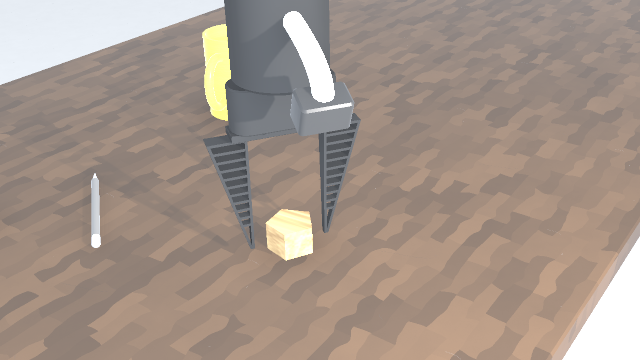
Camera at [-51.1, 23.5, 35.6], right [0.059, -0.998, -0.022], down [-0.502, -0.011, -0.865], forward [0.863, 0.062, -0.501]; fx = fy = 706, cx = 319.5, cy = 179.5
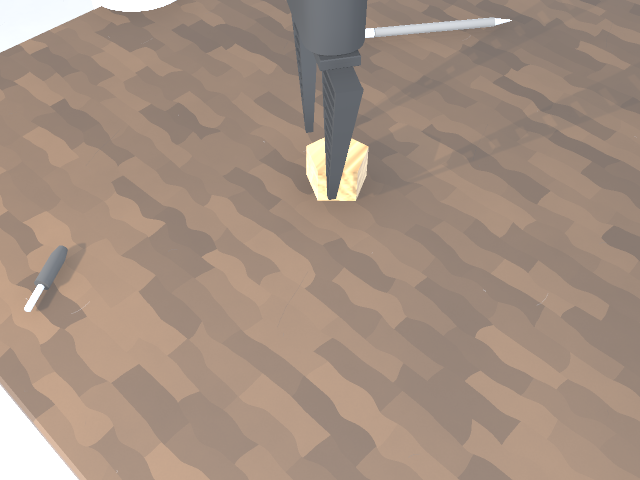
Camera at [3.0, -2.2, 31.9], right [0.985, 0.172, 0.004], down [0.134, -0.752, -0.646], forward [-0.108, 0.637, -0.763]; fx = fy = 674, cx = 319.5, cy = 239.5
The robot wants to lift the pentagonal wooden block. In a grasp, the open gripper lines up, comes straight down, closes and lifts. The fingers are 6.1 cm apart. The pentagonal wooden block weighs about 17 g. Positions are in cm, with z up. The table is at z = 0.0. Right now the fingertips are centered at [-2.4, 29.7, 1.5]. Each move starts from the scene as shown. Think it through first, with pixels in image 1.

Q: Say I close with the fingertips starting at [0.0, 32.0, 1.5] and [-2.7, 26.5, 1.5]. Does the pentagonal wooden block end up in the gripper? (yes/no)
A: Open fingertips: [265, 223] and [326, 242]
Their height above the table: 1.5 cm
Way in: clear.
The fingers overlap it by 1.1 cm from their tips.
Width at the pads: 3.7 cm
Once gripped, the pads press on it head-on.
Weight: about 17 g
Center of mass: [291, 233], 0.2 cm horizontally from the middle of where it's gripped
The pads can hold that.
Answer: yes

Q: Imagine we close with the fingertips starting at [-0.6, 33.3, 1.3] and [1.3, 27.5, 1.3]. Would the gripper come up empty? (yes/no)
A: Open fingertips: [249, 228] and [317, 218]
Their height above the table: 1.3 cm
Way in: clear.
The fingers overlap it by 1.3 cm from their tips.
They only catch its edge, so the first finger pushes it aside.
Answer: yes

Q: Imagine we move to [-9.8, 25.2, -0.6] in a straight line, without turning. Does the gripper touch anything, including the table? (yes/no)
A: Path of the gripper's tip: [289, 239] to [338, 318]
Height above the table: 1.5 cm to -0.6 cm
After 6.4 cm, a finger hits the table at [288, 306].
Answer: yes

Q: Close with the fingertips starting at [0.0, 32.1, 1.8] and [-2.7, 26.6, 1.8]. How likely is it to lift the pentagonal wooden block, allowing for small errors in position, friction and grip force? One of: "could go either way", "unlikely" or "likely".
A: Open fingertips: [263, 219] and [324, 238]
Their height above the table: 1.8 cm
Way in: clear.
The fingers overlap it by 0.8 cm from their tips.
Width at the pads: 3.7 cm
Once gripped, the pads press on it head-on.
Weight: about 17 g
Center of mass: [291, 233], 0.2 cm horizontally from the middle of where it's gripped
The pads can hold that.
Answer: likely

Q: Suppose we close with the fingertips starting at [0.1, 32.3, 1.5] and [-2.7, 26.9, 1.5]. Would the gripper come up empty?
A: Open fingertips: [262, 222] and [322, 241]
Their height above the table: 1.5 cm
Way in: clear.
The fingers overlap it by 1.1 cm from their tips.
Width at the pads: 3.7 cm
Once gripped, the pads press on it head-on.
Weight: about 17 g
Center of mass: [291, 233], 0.2 cm horizontally from the middle of where it's gripped
The pads can hold that.
Answer: No.

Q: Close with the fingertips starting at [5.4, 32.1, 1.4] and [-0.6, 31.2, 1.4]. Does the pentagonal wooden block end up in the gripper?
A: Open fingertips: [271, 191] and [273, 227]
Their height above the table: 1.4 cm
Way in: a finger hits the pentagonal wooden block at [275, 219].
Answer: No.
